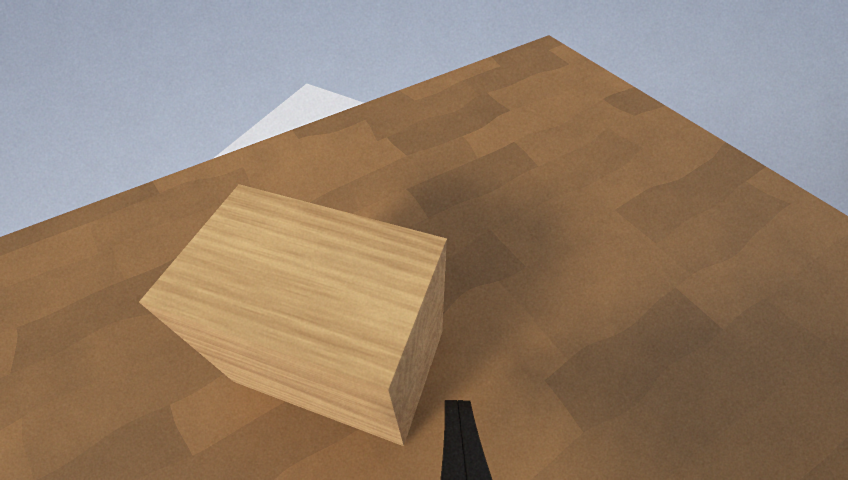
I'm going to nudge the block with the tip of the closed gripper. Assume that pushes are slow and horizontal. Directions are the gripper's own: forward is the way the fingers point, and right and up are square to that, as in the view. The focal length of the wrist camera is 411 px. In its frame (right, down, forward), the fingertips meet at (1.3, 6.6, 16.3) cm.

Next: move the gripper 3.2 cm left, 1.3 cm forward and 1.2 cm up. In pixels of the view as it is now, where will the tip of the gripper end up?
(379, 361)

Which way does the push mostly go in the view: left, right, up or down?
left

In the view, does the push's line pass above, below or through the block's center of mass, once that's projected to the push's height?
Through it

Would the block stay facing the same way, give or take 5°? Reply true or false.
true
